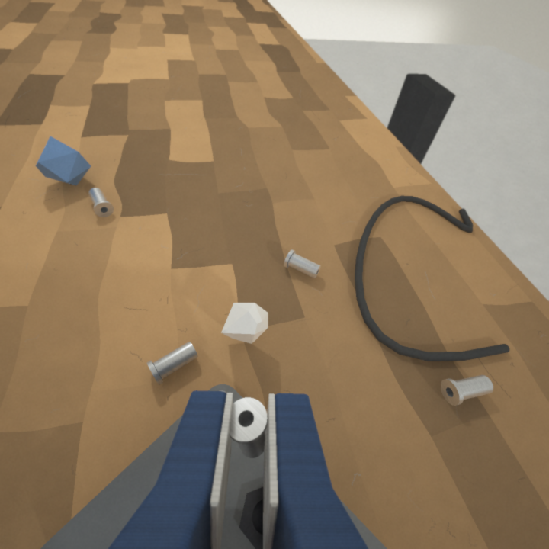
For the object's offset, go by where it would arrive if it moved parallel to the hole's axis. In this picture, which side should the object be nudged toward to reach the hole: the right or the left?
It should be nudged toward the right.
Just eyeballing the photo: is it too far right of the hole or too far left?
It's too far left.
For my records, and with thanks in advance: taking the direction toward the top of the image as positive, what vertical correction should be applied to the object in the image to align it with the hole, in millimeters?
-17.8 mm
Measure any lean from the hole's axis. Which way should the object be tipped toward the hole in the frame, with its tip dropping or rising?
rising
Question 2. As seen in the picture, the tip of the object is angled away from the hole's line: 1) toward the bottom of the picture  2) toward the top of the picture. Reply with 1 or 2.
1
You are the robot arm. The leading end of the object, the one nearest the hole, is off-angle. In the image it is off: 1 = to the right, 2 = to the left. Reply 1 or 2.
1
